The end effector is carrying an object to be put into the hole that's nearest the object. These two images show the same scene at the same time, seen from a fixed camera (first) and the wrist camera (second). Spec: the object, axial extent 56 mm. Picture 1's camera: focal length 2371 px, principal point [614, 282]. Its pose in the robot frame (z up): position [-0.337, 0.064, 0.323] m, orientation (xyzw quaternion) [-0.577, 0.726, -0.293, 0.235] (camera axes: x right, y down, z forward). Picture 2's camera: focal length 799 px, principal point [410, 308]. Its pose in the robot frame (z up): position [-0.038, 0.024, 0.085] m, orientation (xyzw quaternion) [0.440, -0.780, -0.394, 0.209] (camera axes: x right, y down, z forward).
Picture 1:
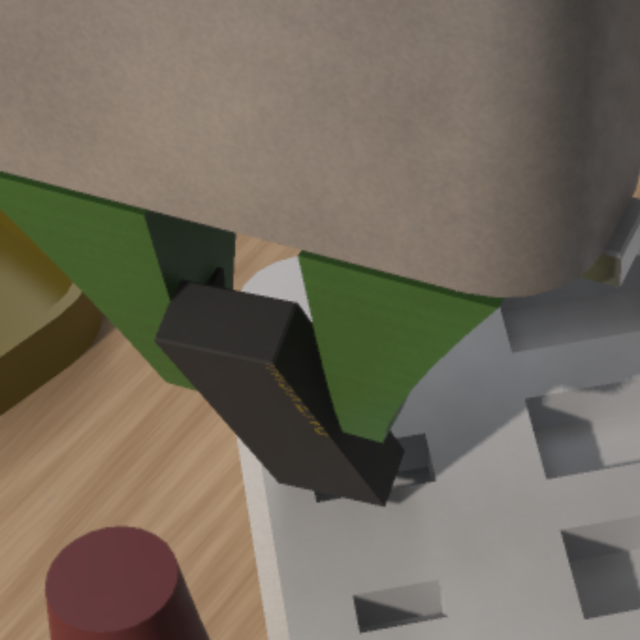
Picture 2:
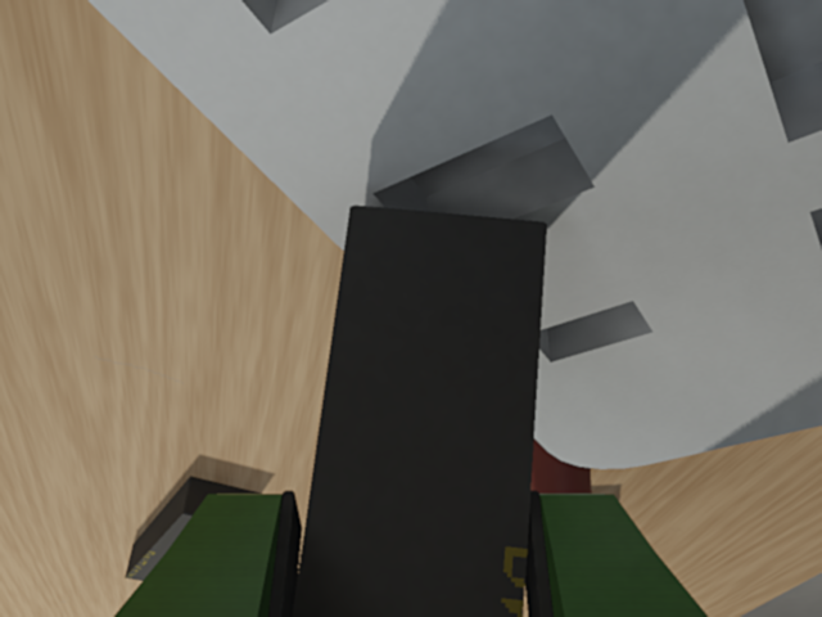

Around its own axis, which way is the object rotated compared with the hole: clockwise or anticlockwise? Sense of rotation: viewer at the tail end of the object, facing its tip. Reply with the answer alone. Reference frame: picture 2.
clockwise
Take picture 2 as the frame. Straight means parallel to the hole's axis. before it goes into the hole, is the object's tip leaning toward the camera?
yes
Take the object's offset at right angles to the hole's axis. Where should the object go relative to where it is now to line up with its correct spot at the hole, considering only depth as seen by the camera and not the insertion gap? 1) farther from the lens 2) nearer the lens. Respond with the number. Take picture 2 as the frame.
2
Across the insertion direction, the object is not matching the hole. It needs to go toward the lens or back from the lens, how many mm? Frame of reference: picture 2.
Toward the lens, 3.2 mm.
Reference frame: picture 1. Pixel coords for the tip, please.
[342, 467]
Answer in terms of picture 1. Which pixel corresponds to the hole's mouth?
[371, 467]
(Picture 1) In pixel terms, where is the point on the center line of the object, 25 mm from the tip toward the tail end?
[293, 406]
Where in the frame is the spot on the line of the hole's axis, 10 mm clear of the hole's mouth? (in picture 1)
[366, 427]
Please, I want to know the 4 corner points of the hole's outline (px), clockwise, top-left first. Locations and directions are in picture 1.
[307, 453], [425, 433], [436, 481], [316, 502]
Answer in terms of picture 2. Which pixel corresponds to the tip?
[447, 231]
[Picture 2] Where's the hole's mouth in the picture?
[482, 190]
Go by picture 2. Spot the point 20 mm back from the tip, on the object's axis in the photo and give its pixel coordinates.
[427, 428]
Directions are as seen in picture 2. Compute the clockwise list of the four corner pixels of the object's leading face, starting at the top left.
[350, 202], [547, 220], [534, 257], [359, 241]
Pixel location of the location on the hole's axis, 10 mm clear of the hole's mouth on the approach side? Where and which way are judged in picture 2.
[486, 267]
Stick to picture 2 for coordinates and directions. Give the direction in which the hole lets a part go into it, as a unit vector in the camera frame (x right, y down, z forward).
[0.02, -0.80, 0.60]
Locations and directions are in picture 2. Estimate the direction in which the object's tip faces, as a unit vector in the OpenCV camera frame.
[0.11, -0.95, 0.29]
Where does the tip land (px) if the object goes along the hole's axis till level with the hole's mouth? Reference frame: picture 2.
[447, 213]
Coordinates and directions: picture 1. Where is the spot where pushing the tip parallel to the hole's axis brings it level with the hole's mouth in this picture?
[343, 477]
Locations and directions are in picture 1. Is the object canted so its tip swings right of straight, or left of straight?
Right
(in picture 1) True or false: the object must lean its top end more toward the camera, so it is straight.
False
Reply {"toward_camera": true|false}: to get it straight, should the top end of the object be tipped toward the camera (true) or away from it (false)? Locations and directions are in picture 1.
{"toward_camera": false}
